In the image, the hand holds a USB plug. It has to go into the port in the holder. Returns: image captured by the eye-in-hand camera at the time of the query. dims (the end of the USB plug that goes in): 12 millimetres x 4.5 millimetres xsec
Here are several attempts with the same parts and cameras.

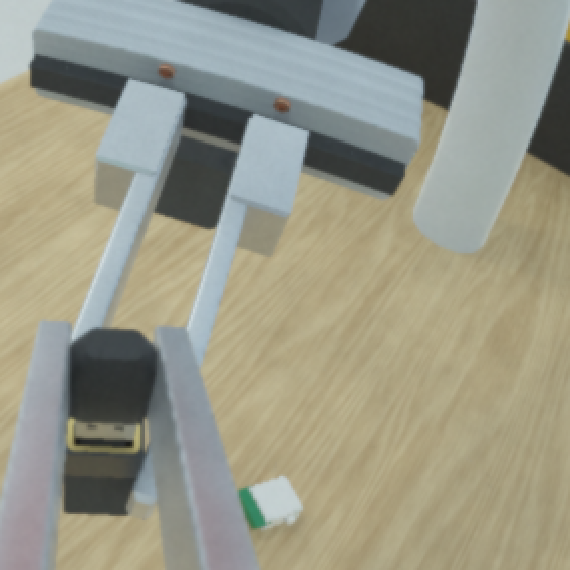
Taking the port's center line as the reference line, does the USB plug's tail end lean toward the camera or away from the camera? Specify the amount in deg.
0°
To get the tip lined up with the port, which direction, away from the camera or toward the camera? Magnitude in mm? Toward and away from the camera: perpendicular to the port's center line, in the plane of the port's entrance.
0 mm
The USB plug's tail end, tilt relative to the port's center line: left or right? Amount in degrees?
0°
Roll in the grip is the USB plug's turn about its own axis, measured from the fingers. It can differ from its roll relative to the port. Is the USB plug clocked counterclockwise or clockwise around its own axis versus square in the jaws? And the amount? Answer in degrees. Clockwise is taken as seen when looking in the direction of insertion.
0°
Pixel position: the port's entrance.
[104, 435]

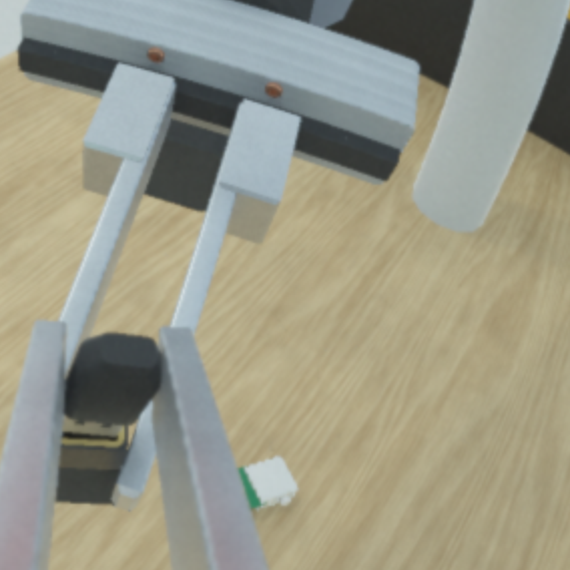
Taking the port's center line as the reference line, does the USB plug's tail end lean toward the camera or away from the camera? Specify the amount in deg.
0°
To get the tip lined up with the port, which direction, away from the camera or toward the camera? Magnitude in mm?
0 mm
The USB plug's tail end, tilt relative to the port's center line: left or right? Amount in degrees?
right, 10°
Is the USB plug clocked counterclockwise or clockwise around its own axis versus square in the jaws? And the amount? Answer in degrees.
0°
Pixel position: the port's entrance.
[87, 428]
